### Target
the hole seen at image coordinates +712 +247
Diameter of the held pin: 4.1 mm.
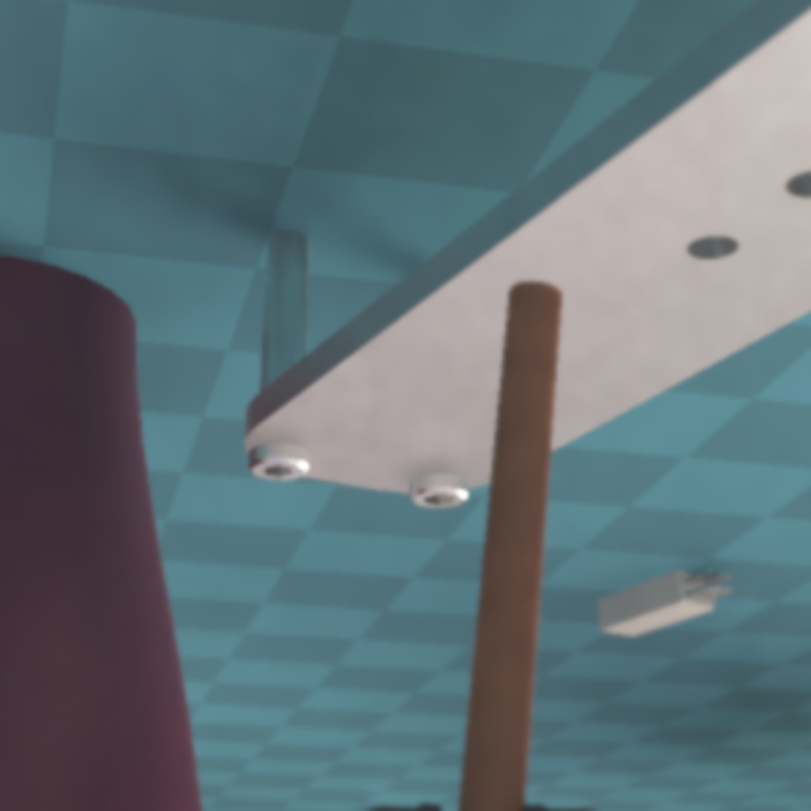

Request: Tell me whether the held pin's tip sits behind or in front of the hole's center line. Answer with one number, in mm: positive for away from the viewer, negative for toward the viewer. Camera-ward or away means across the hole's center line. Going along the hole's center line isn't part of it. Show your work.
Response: Tip at [535, 293], hole at [712, 247]
Gap along the axis ≈ 7.3 mm
Pushed straight in, it lands at [530, 208]
Its miss has a component of 53.1 px toward the viewer
Scale that way ≈ 5.76 px/mm
Offset = 53.1 / 5.76 = 9.2 mm
=> -9.2
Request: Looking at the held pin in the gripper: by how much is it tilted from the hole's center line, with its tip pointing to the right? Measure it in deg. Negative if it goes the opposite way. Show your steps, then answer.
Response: Tip at [535, 293]
30 mm back along its center line: [499, 708]
If it were straight, that would be at [558, 717]
The difference has a component of 55.7 px to the left
At about 15.5 px/mm, that's 55.7 / 15.5 = 3.6 mm
Its back end leans asin(3.6 / 30) = 7° that way, so its tip points to the right
=> 7
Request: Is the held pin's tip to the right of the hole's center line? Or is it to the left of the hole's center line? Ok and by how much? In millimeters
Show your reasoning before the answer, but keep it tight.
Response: Tip at [535, 293], hole at [712, 247]
Gap along the axis ≈ 7.3 mm
Pushed straight in, it lands at [530, 208]
Its miss has a component of 177.1 px to the left
Scale that way ≈ 12.6 px/mm
Offset = 177.1 / 12.6 = 14.1 mm
=> Left, 14.1 mm
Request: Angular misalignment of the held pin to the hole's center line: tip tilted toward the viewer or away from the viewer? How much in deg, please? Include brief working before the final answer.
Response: If it were straight, the held pin would be seen about 65° from end-on
It's seen about 62° from end-on
Its back end leans 65 - 62 = 3° toward the viewer, so its tip points away from the viewer
=> Away, 3 deg
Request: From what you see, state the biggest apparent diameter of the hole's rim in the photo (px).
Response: 53 px
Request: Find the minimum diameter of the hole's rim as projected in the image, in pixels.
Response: 23 px
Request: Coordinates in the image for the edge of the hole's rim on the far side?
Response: [712, 259]
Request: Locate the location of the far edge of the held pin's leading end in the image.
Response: [537, 306]
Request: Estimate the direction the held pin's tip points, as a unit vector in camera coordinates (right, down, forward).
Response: [0.13, -0.80, 0.59]
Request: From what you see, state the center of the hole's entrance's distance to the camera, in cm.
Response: 12.9 cm
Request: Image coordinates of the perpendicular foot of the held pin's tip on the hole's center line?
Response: [723, 330]
